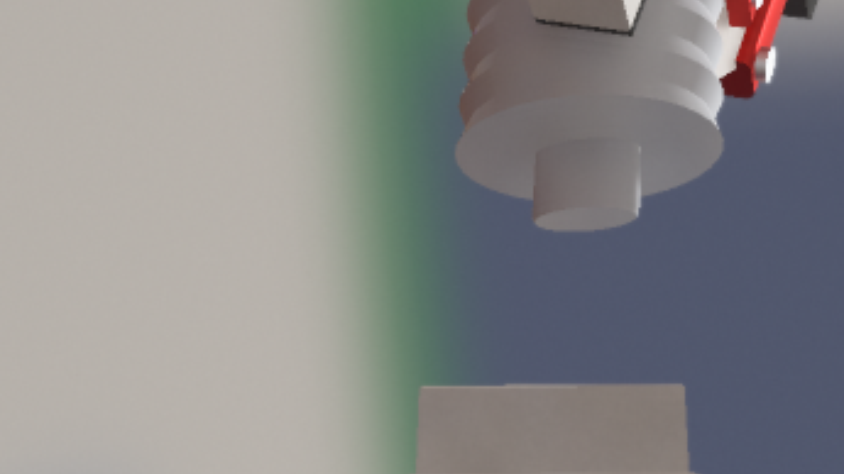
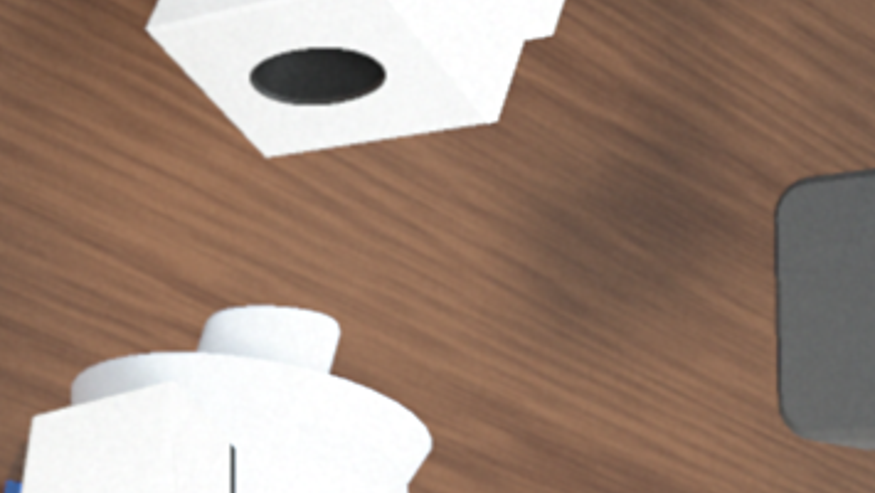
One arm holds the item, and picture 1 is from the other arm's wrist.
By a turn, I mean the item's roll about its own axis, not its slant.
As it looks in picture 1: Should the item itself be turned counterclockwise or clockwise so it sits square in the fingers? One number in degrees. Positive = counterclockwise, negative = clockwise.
0
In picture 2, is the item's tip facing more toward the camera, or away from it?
Away
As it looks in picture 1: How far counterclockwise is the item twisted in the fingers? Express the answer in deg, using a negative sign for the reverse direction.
0
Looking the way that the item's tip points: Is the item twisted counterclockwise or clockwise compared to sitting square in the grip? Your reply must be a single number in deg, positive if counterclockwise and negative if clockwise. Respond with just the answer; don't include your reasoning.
0
